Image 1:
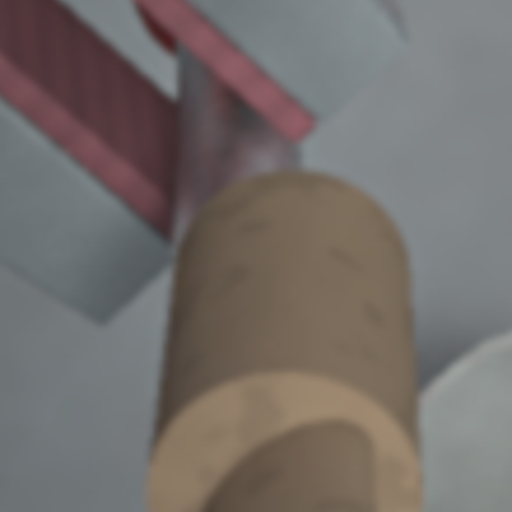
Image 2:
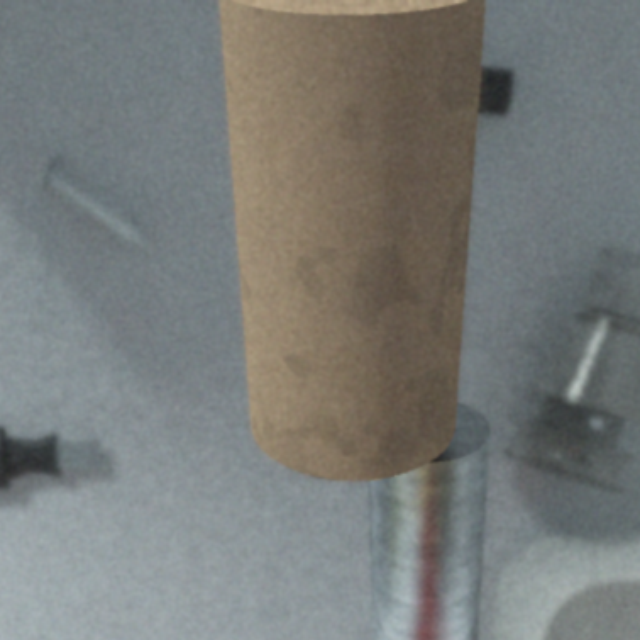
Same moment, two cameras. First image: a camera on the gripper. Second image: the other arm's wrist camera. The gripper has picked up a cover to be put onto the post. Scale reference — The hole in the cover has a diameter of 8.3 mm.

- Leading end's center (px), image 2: (353, 424)
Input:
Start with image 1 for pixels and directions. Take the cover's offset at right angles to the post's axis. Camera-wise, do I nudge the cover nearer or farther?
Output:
farther
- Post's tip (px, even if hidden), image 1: (245, 341)
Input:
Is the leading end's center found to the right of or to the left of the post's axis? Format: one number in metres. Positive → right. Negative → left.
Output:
0.003
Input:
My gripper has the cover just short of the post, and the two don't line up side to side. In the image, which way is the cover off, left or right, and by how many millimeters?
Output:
Right, 3 mm
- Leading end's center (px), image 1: (291, 278)
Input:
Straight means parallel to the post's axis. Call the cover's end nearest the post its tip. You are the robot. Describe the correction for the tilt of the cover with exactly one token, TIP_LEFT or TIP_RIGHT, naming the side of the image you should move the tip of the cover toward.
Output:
TIP_LEFT
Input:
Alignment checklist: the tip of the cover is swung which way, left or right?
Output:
right
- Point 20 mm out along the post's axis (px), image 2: (432, 97)
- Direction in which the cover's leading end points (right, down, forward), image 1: [0.10, -0.51, 0.86]
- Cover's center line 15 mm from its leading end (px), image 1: (287, 404)
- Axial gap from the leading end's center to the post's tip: 0.001 m
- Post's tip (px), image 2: (428, 428)
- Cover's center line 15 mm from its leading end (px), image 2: (352, 184)
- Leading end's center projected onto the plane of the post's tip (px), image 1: (290, 268)
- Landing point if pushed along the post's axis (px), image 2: (353, 442)
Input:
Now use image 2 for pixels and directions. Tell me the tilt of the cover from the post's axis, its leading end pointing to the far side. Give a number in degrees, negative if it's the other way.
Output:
1.7
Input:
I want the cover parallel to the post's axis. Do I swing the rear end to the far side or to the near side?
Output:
Far side
